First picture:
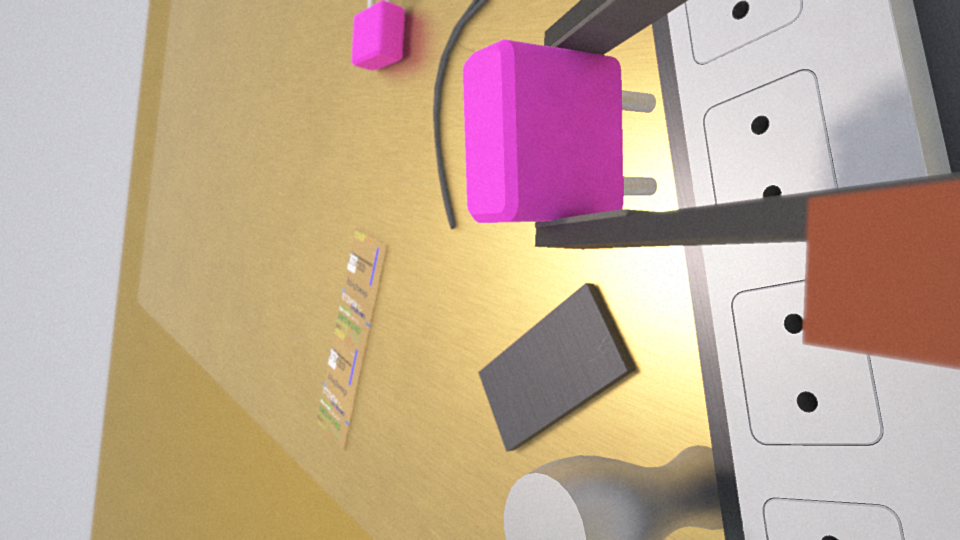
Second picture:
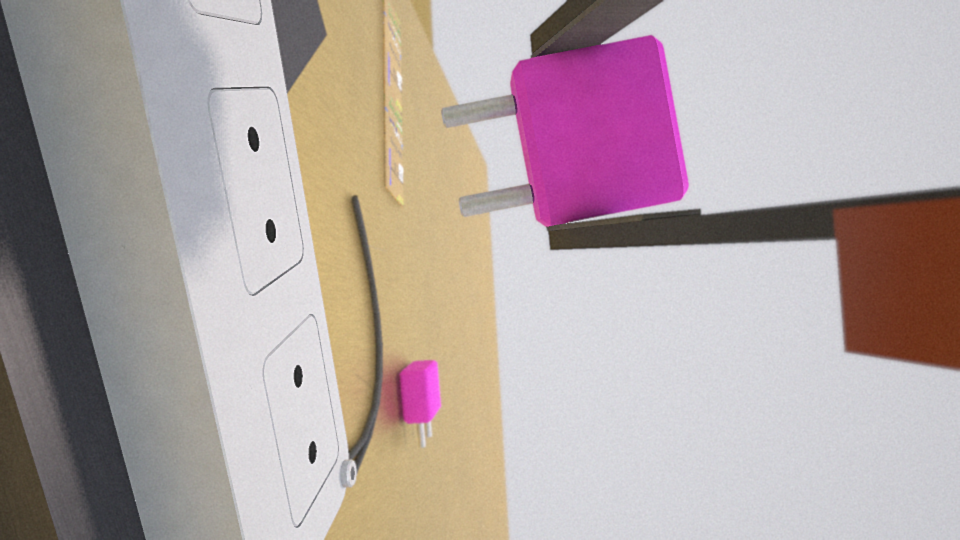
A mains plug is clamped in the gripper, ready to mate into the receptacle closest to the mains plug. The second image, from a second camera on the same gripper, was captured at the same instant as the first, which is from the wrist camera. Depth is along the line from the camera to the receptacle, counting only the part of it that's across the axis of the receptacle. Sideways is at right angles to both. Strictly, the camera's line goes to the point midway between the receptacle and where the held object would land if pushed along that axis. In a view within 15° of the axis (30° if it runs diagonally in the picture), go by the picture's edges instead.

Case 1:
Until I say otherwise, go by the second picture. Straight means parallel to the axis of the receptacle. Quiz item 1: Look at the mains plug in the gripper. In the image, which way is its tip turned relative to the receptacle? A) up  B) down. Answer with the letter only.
B

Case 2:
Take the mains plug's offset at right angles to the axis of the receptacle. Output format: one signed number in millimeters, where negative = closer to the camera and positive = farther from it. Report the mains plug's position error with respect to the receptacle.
8

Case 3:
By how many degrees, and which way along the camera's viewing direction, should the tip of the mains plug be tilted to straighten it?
8° away from the camera

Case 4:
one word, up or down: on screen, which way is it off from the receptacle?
up

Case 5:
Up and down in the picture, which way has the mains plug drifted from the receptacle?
Up
